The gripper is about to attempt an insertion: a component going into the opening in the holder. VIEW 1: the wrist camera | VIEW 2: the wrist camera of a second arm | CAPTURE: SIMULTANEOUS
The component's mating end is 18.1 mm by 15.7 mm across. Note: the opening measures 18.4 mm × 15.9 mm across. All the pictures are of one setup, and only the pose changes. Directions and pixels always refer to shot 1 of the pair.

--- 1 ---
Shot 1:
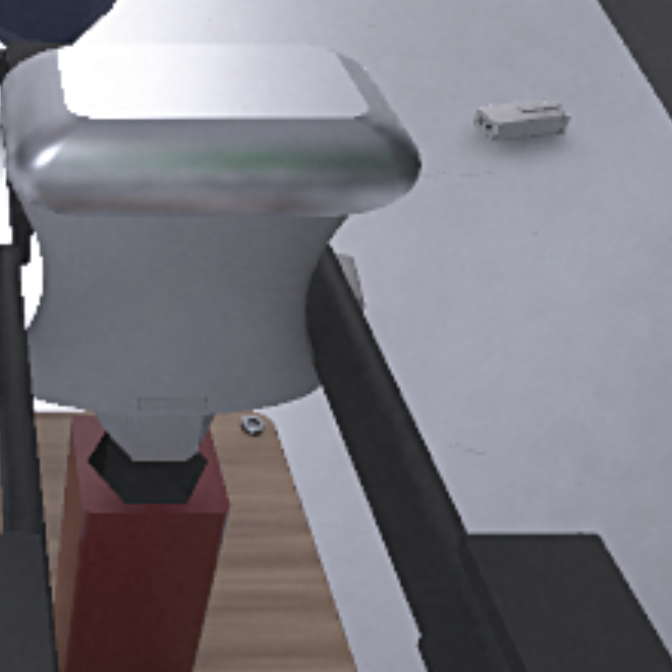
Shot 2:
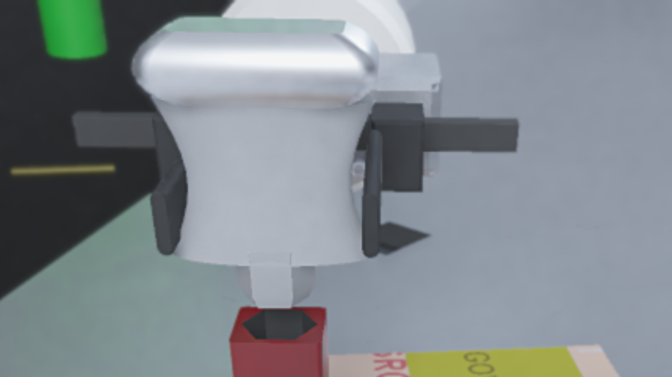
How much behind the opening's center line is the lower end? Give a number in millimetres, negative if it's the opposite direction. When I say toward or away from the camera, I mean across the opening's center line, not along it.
0

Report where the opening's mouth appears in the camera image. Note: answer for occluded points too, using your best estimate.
[147, 461]

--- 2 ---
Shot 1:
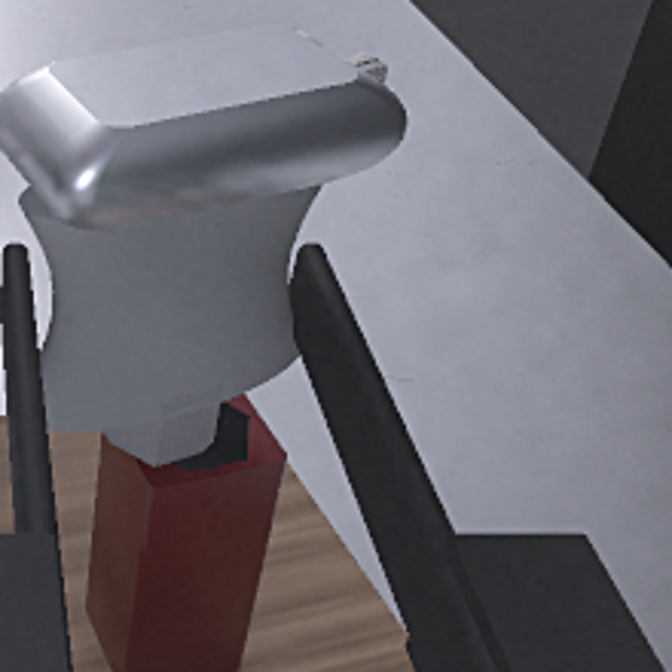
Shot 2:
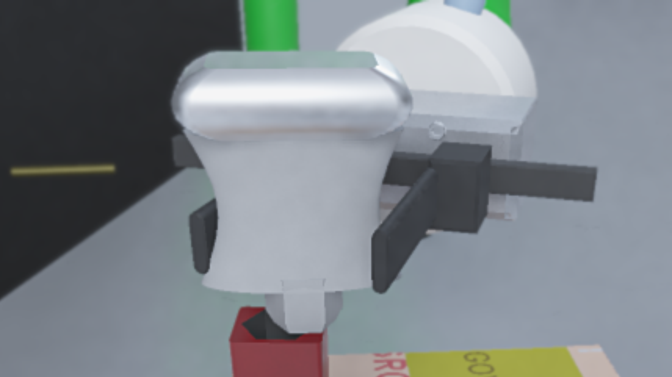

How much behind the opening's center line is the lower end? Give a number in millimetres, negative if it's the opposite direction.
-3

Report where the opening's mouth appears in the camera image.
[193, 427]
